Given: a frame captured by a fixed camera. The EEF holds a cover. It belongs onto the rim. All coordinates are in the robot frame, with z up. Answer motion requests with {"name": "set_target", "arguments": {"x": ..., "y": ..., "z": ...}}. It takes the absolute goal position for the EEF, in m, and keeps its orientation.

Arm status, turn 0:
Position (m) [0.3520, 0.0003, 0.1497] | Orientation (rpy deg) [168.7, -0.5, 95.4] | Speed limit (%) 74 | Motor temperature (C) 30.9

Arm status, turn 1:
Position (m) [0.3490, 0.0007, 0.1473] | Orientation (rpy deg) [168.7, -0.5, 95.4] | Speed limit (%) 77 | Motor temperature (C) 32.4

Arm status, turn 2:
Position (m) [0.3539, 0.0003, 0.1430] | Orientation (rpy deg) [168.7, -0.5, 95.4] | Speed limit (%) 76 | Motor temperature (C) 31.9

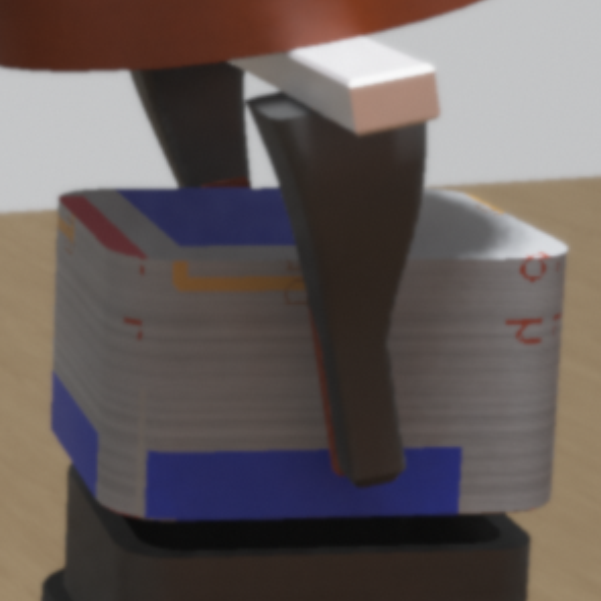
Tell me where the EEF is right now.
[0.3539, 0.0003, 0.1430]
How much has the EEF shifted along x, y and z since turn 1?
[0.0049, -0.0004, -0.0043]
